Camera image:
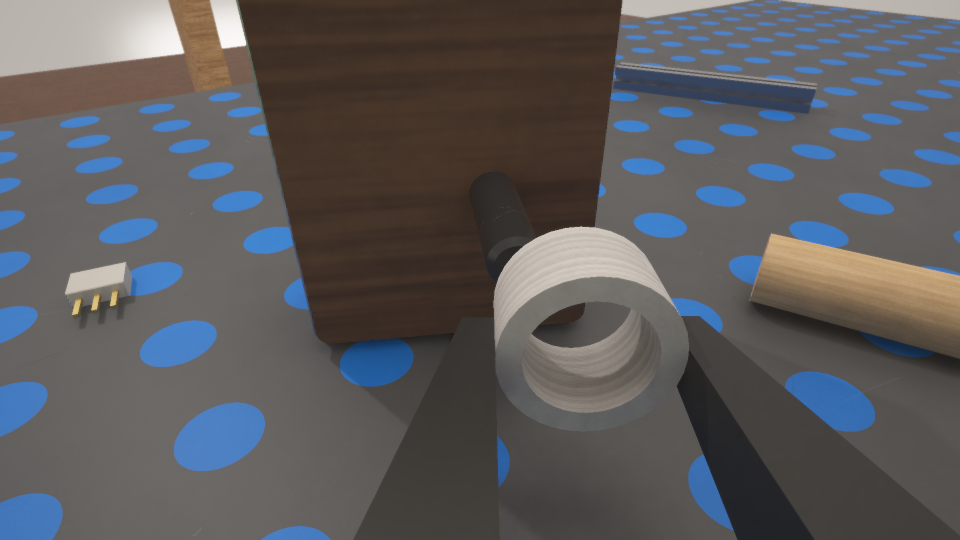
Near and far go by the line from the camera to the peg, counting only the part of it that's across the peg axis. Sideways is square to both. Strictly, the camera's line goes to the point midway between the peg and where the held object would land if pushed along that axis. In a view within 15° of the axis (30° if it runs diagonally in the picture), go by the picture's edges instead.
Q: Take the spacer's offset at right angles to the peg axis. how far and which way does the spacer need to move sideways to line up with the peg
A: 7.9 mm left
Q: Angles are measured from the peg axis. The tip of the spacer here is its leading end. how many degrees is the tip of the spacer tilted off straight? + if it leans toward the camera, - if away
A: -8°
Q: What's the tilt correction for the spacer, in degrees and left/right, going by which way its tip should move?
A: 5° left
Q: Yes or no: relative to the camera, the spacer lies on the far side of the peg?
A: Yes
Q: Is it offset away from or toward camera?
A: Away
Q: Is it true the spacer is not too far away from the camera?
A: No
